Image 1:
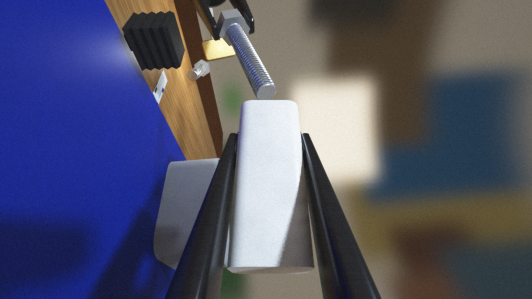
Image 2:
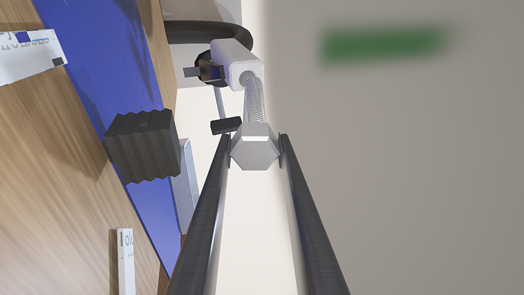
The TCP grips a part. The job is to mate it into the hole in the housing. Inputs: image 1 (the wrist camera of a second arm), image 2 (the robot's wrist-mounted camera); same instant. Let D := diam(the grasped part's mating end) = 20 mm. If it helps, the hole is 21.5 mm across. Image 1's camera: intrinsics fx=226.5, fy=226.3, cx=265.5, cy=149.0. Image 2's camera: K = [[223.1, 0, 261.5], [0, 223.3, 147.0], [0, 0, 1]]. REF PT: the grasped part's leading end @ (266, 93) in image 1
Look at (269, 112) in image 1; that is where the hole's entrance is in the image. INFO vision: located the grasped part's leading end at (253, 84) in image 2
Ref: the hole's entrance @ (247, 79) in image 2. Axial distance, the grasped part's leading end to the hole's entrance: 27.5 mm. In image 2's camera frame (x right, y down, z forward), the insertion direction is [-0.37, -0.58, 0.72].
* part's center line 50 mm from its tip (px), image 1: (249, 60)
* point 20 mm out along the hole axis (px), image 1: (268, 94)
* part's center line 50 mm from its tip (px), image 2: (254, 105)
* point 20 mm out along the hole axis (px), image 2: (253, 85)
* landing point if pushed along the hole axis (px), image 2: (245, 75)
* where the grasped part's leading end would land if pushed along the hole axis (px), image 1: (266, 116)
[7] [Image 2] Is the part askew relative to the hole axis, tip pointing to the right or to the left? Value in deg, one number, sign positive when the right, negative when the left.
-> 20
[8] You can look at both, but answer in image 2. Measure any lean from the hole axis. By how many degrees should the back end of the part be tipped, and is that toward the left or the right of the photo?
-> 20°, toward the right.
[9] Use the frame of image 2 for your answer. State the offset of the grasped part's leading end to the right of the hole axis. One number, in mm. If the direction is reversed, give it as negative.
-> -2.0
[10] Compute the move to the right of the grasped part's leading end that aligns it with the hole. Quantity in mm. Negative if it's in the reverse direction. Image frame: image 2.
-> 2.0
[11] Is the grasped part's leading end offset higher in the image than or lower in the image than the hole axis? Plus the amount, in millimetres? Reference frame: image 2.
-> higher, 5.1 mm
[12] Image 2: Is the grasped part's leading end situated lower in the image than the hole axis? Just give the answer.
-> no
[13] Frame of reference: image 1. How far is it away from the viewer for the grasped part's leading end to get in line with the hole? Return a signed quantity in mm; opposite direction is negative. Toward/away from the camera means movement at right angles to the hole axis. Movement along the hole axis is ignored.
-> -5.0
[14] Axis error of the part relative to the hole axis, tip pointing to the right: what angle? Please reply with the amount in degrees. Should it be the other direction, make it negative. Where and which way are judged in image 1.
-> 20
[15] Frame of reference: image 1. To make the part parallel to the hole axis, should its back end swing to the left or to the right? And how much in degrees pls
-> right, 20°
